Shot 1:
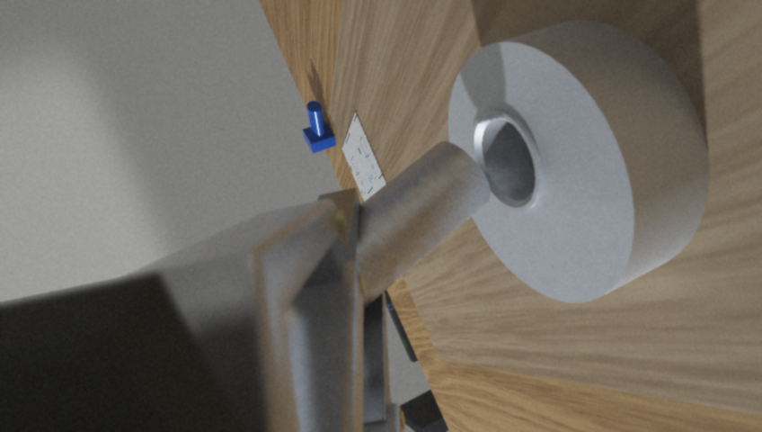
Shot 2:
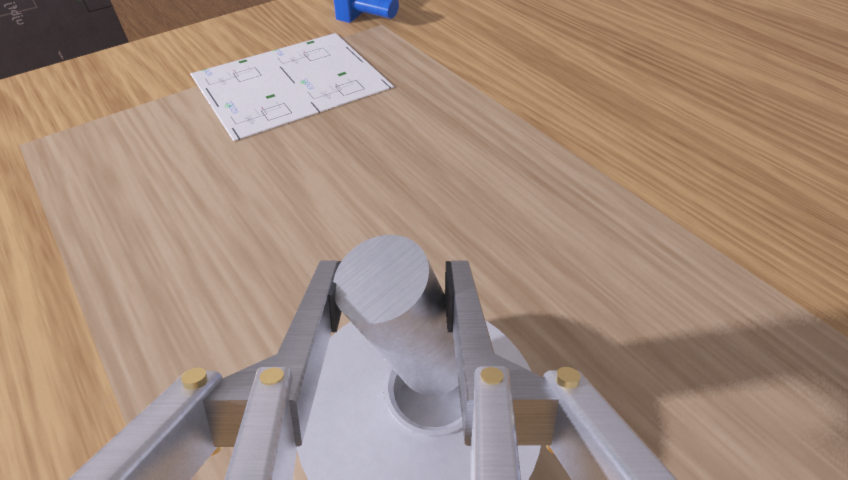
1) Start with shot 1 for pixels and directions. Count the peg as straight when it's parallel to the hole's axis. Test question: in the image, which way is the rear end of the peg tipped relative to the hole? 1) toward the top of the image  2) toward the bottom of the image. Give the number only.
2

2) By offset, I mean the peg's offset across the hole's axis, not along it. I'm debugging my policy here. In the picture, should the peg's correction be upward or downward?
Downward

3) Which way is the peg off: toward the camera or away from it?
Away from the camera, 2.9 mm.
